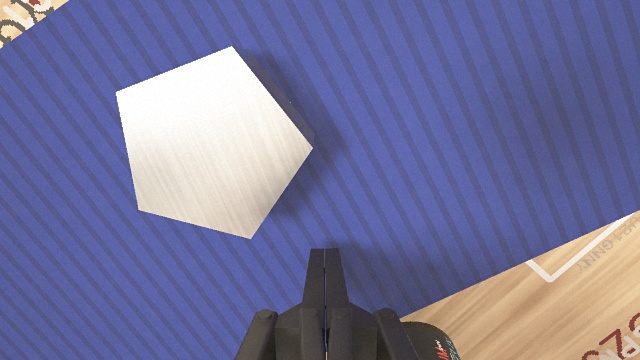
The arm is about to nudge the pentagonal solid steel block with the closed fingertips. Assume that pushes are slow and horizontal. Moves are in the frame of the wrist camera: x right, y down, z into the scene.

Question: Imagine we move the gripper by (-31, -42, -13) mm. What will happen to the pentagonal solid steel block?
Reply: It slides along with almost no turn.
